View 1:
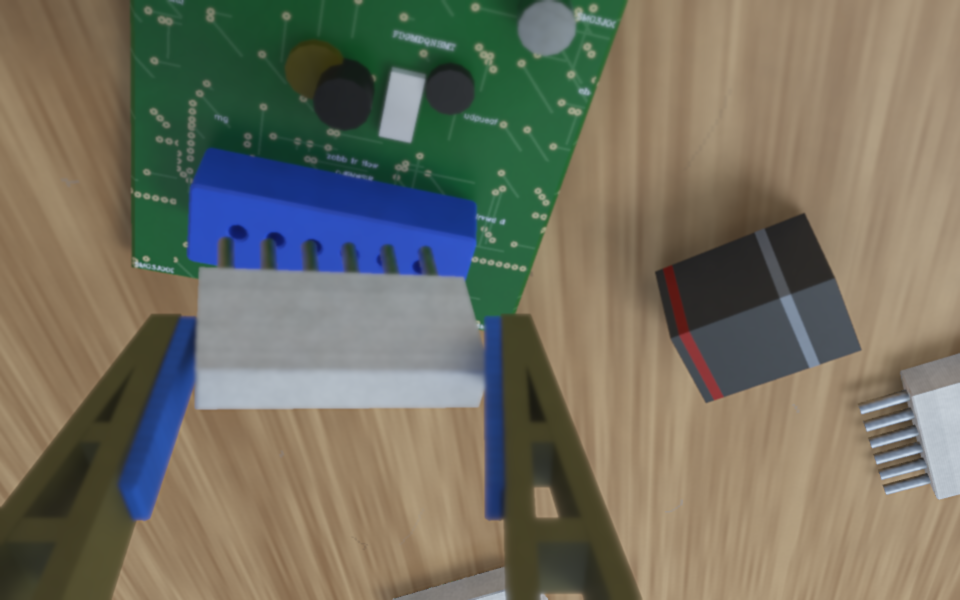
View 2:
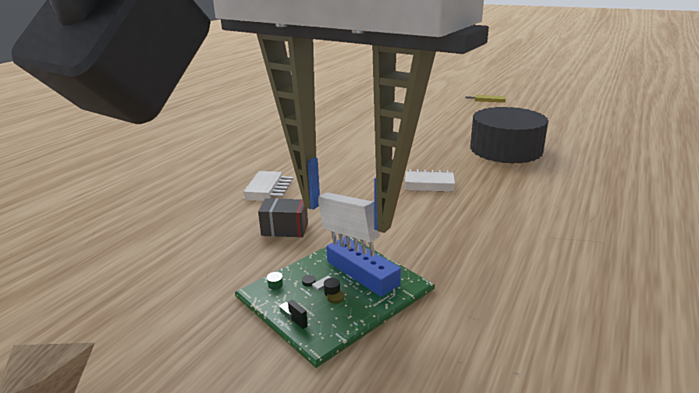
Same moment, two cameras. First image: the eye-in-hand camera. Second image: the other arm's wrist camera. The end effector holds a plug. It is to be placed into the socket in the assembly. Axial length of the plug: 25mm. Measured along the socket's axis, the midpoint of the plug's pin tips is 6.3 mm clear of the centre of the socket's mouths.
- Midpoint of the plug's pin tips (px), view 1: [328, 247]
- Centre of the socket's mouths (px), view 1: [330, 251]
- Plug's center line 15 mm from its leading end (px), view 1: [338, 327]
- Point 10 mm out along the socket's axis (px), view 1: [320, 298]
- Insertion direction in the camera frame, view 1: [0.00, -0.65, 0.76]
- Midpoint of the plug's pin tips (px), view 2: [353, 249]
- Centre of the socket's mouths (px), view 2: [362, 256]
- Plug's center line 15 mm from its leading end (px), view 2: [348, 219]
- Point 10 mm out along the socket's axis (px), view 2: [361, 238]
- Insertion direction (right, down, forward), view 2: [0.02, 0.89, 0.46]
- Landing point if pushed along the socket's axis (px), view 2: [353, 261]
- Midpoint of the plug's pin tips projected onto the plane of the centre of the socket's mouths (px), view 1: [334, 218]
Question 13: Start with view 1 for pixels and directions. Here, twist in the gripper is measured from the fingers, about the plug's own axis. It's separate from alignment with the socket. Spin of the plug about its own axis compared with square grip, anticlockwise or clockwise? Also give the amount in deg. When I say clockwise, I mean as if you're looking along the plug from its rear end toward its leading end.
Clockwise, 12.5°
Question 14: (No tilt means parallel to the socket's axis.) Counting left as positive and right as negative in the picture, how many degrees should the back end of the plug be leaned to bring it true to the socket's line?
11.6°
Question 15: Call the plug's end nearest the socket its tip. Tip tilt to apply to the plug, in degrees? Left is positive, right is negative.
-11.6°
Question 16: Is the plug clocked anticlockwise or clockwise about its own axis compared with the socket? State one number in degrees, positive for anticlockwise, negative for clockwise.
1.5
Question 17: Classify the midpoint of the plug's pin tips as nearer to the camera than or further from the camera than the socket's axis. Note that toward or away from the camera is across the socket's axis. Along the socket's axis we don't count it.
Nearer
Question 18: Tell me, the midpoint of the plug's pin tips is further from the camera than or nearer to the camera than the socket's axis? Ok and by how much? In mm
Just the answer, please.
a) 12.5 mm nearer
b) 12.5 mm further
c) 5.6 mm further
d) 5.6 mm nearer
d
